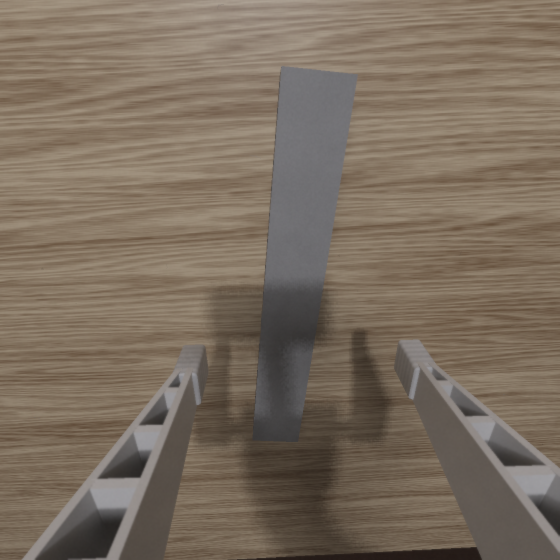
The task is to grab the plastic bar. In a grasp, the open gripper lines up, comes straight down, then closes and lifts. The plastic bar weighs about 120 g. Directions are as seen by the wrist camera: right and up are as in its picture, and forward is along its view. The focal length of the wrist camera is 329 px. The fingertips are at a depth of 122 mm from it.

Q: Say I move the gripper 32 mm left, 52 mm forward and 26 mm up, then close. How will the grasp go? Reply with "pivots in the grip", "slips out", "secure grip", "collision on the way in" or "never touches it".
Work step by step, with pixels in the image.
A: Open fingertips: (168, 286) and (301, 283)
Their height above the table: 8 mm
Way in: a finger hits the plastic bar at (305, 307).
Answer: collision on the way in

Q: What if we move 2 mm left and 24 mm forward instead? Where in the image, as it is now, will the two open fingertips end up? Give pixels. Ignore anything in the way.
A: (214, 345) and (371, 342)

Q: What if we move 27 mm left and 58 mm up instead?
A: (135, 201) and (324, 198)

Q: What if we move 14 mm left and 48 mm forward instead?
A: (200, 336) and (335, 333)

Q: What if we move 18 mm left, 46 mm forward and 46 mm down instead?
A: (192, 426) and (329, 422)

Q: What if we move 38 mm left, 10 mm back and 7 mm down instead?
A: (89, 385) and (295, 380)

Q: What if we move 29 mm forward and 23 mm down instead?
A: (221, 394) and (373, 390)

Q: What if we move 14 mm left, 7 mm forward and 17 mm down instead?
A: (175, 397) and (354, 393)
